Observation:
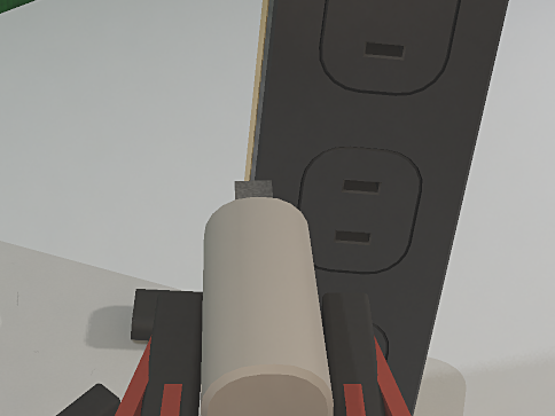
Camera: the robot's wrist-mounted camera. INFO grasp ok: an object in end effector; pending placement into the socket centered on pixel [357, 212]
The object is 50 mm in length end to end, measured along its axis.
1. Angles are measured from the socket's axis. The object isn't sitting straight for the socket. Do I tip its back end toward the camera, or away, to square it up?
Toward
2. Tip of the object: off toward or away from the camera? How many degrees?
Toward, 4°
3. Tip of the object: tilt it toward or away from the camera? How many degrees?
Away, 4°
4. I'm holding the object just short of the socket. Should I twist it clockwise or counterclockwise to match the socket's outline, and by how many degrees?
Clockwise, 6 degrees.
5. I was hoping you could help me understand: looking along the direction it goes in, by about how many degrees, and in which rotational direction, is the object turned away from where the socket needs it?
6° counterclockwise
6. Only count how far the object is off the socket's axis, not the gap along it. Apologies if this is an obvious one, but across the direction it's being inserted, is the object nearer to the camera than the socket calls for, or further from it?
nearer
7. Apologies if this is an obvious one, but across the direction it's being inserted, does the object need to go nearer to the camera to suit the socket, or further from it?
further
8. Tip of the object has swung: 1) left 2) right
1
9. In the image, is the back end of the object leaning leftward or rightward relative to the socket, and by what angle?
Rightward, 2°
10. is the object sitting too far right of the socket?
no
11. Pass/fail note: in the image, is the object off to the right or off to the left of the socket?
Off to the left
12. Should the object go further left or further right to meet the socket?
right
